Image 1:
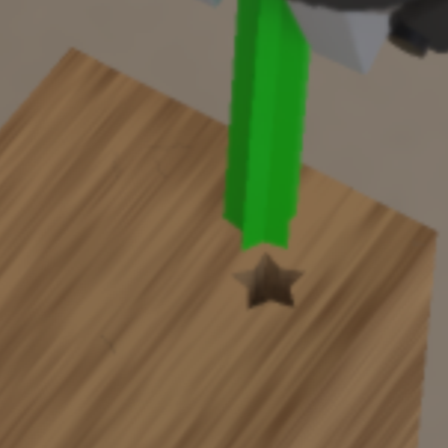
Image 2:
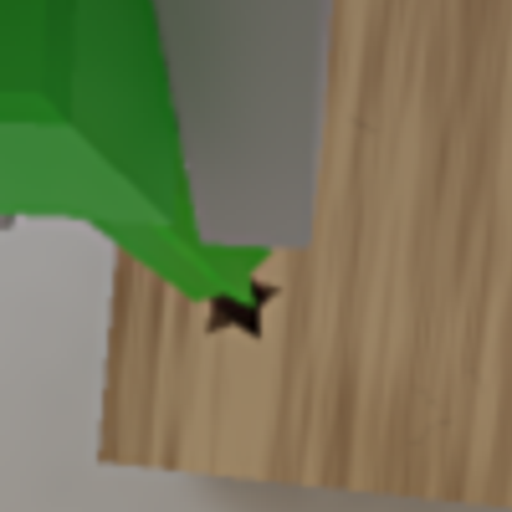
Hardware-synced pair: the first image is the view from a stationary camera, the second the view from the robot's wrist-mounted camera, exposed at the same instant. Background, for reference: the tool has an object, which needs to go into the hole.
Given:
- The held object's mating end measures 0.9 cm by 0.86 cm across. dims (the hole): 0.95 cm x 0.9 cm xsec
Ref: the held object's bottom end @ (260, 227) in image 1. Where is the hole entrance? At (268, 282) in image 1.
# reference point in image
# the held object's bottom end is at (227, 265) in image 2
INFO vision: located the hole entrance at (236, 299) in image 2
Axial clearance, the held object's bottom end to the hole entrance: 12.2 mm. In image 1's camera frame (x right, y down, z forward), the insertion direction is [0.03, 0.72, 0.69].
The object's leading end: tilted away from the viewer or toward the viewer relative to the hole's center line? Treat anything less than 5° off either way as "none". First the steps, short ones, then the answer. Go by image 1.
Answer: Leading end at (260, 227)
30 mm back along its center line: (273, 68)
If it were straight, that would be at (268, 66)
The difference has a component of 1.5 px toward the viewer
At about 6.49 px/mm, that's 1.5 / 6.49 = 0.2 mm
Its tail end leans asin(0.2 / 30) = 0° that way
=> none
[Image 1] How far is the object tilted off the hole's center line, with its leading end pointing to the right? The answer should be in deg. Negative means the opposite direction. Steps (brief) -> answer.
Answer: Leading end at (260, 227)
30 mm back along its center line: (273, 68)
If it were straight, that would be at (268, 66)
The difference has a component of 4.5 px to the right
At about 8.56 px/mm, that's 4.5 / 8.56 = 0.5 mm
Its tail end leans asin(0.5 / 30) = 1° that way, so its leading end points to the left
=> -1
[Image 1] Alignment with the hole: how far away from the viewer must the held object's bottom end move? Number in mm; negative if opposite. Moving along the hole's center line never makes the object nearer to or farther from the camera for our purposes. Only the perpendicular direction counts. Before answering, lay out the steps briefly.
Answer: Leading end at (260, 227), hole at (268, 282)
Gap along the axis ≈ 12.2 mm
Pushed straight in, it lands at (258, 289)
Its miss has a component of 7.1 px toward the viewer
Scale that way ≈ 6.43 px/mm
Offset = 7.1 / 6.43 = 1.1 mm
=> 1.1
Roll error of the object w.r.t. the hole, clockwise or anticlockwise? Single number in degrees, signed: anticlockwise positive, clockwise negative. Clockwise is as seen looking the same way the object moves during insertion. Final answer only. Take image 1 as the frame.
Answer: 2
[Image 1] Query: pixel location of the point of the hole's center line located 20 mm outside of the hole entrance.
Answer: (273, 180)
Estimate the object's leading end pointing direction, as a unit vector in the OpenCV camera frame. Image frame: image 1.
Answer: [0.01, 0.72, 0.70]
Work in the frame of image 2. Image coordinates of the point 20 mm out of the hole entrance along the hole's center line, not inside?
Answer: (207, 268)
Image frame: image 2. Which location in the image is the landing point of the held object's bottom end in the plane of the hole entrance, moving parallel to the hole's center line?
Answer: (243, 284)
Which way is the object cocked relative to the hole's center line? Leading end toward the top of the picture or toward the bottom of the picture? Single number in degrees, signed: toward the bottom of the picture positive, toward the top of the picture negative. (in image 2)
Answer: 0
